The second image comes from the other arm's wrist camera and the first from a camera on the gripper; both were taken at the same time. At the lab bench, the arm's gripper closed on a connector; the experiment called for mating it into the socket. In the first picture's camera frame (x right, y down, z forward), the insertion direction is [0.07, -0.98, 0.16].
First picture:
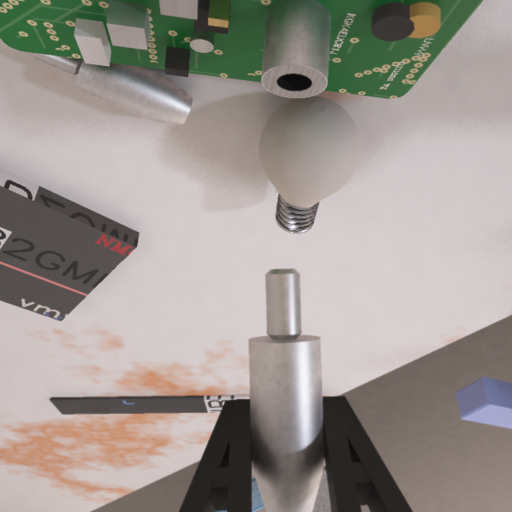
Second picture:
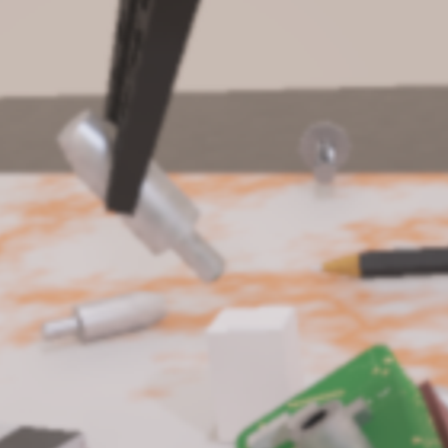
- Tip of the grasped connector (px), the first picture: [282, 268]
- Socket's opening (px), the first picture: [294, 82]
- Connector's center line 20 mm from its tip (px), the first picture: [286, 395]
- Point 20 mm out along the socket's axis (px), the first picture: [287, 195]
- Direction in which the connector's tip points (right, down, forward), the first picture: [-0.03, -1.00, 0.02]
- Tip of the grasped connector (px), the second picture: [217, 274]
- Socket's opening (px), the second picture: [314, 419]
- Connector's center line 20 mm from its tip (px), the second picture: [142, 196]
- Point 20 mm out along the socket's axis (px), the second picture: [252, 332]
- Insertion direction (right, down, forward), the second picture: [0.57, 0.80, 0.17]
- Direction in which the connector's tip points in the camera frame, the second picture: [0.67, 0.69, 0.26]
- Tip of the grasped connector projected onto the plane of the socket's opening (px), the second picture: [319, 416]
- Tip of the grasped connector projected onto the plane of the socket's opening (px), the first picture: [294, 79]
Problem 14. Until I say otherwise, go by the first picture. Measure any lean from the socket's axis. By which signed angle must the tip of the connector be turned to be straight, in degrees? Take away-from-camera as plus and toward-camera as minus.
+8°
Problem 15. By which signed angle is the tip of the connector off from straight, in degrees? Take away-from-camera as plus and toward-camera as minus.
-8°
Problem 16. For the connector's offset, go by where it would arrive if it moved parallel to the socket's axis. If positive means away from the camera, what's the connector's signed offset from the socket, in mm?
-1.0 mm
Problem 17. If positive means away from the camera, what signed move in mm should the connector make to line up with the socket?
+1.0 mm
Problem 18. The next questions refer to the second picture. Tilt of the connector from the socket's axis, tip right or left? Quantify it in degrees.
8° right
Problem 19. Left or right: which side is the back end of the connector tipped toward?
Left
